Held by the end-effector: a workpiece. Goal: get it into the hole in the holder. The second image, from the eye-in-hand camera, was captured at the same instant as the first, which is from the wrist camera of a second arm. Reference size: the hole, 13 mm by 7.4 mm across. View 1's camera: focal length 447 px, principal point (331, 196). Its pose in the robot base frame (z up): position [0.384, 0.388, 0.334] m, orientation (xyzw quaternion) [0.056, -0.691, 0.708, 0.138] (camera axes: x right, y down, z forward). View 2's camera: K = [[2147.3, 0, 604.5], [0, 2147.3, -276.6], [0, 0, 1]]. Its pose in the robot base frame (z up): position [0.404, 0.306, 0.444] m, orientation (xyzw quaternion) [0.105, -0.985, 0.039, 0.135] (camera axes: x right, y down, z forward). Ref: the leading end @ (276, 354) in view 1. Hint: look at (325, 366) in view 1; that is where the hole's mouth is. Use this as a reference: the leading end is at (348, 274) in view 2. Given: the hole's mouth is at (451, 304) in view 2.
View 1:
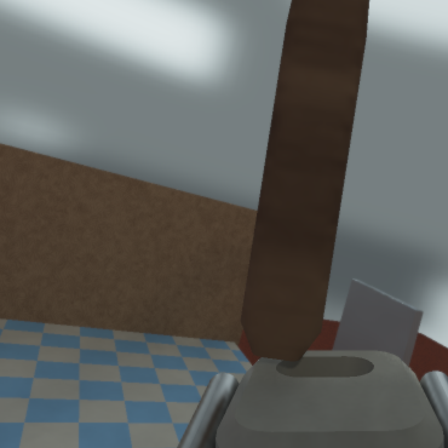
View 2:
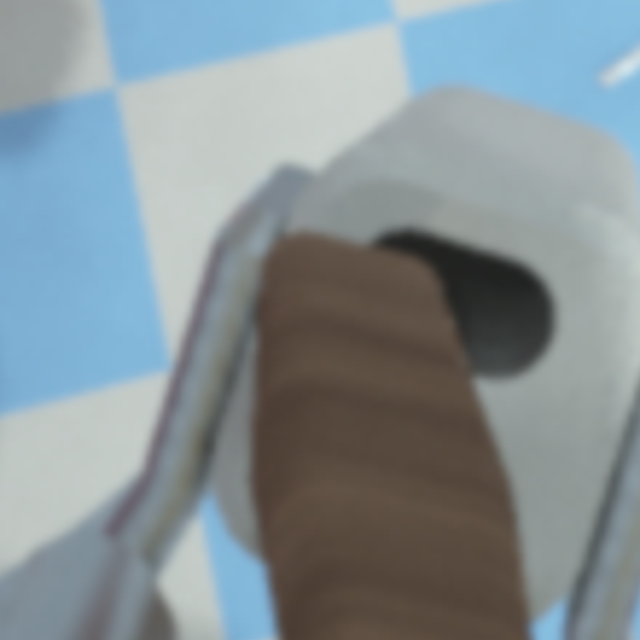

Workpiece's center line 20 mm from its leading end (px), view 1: (299, 206)
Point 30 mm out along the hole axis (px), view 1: (323, 140)
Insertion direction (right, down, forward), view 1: [0.01, 1.00, -0.01]
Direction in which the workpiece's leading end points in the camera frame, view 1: [-0.15, 0.99, 0.00]
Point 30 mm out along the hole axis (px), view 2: (406, 408)
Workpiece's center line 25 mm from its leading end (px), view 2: (364, 377)
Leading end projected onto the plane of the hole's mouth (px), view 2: (351, 270)
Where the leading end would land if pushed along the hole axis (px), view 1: (276, 366)
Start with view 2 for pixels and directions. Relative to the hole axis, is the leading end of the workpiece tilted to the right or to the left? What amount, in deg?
Left, 9 degrees
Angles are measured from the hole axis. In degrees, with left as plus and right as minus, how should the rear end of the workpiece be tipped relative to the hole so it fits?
+9°
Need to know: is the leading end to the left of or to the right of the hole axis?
Left
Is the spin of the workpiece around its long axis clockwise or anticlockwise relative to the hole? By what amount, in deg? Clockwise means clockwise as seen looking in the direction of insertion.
Anticlockwise, 2 degrees
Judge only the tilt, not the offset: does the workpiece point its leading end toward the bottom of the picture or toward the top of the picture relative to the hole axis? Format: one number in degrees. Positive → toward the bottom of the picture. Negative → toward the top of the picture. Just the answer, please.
-3
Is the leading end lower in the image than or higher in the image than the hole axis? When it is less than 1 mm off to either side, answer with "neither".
Higher
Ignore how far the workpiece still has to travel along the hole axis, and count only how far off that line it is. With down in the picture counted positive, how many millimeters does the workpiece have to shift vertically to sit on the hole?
2 mm
